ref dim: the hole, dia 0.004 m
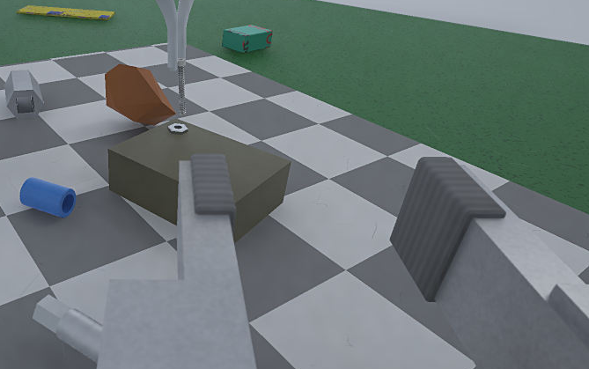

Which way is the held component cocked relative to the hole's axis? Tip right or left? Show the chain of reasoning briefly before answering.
Tip at (182, 114)
20 mm back along its center line: (181, 73)
If it were straight, that would be at (184, 73)
The difference has a component of 3.9 px left
At about 2.17 px/mm, that's 3.9 / 2.17 = 1.8 mm
Its top leans asin(1.8 / 20) = 5° that way, so its tip points right
=> Right

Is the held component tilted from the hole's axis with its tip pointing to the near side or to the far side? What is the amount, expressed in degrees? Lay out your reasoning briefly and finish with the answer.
If it were straight, the held component would be seen about 67° from end-on
It's seen about 68° from end-on
Its top leans 68 - 67 = 1° to the far side, so its tip points to the near side
=> 1° to the near side

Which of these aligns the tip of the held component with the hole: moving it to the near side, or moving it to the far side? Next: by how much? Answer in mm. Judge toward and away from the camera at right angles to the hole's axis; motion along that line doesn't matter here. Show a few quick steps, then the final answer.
Tip at (182, 114), hole at (178, 127)
Gap along the axis ≈ 5.6 mm
Pushed straight in, it lands at (181, 124)
Its miss has a component of 2.6 px to the far side
Scale that way ≈ 0.86 px/mm
Offset = 2.6 / 0.86 = 3.0 mm
=> 3.0 mm to the near side

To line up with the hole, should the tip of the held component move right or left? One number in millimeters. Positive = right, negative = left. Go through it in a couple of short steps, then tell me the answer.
Tip at (182, 114), hole at (178, 127)
Gap along the axis ≈ 5.6 mm
Pushed straight in, it lands at (181, 124)
Its miss has a component of 3.7 px right
Scale that way ≈ 2.05 px/mm
Offset = 3.7 / 2.05 = 1.8 mm
=> -1.8
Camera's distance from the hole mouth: 22.7 cm
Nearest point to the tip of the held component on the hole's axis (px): (178, 116)
